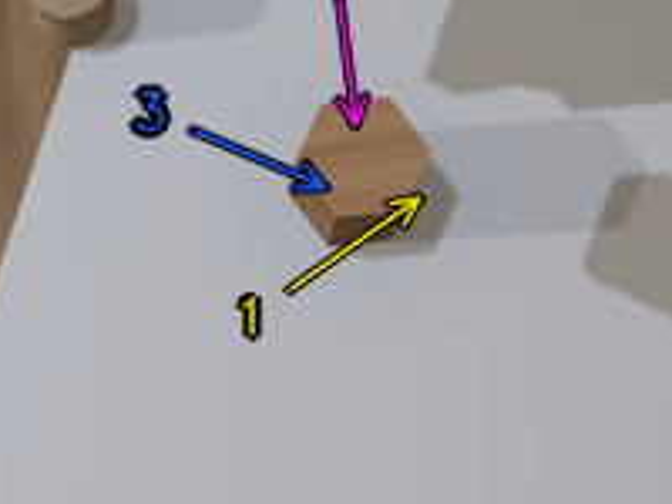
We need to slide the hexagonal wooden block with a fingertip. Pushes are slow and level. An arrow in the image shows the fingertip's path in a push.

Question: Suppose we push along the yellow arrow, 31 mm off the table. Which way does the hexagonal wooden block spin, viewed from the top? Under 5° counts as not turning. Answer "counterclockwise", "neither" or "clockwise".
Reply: counterclockwise
